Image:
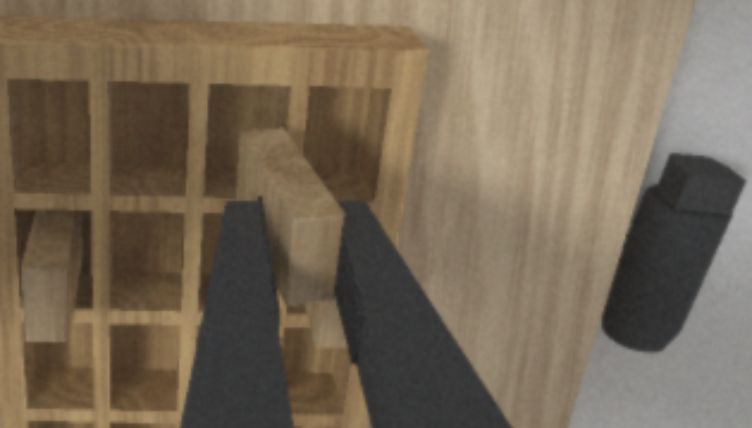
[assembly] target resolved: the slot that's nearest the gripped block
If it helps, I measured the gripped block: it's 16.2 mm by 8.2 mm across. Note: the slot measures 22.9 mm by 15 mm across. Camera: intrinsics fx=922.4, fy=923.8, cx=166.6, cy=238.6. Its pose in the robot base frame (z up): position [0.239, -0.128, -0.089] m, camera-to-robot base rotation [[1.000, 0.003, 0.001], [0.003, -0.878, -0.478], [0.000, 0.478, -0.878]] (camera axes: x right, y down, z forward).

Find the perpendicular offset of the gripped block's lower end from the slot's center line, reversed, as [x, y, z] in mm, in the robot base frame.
[-2.3, 3.7, 0.0]

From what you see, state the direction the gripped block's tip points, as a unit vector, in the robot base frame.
[-0.19, 0.05, -0.98]

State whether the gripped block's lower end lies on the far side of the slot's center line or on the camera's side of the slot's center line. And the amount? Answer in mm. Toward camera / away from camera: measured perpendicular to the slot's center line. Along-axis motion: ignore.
4.1 mm to the far side

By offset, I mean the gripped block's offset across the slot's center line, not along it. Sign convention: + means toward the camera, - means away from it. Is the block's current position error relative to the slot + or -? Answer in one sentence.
The error is -.

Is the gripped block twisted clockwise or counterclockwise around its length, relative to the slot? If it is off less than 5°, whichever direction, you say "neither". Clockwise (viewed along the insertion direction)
neither

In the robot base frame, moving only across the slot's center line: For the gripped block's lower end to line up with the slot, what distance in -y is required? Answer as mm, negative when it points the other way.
-3.7

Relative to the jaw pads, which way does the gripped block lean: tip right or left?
Left

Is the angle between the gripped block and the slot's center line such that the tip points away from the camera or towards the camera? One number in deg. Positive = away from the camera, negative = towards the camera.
-5.5

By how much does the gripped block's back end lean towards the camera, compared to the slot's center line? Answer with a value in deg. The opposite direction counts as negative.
-5.5

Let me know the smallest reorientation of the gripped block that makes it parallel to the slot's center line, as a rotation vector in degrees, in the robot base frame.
[-3, -11, 0]

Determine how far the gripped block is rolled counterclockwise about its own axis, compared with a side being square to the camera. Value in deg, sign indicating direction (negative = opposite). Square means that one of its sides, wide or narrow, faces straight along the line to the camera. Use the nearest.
-30.6
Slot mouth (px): x=245, y=143
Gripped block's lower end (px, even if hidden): x=258, y=168
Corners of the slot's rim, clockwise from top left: x=208, y=83, x=291, y=85, x=280, y=199, x=203, y=197
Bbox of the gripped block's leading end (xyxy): [237, 129, 280, 206]
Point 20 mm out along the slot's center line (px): x=254, y=189
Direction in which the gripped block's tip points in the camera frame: [-0.19, -0.52, 0.84]
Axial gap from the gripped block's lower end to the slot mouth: 3.2 mm
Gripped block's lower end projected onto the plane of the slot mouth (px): x=257, y=161
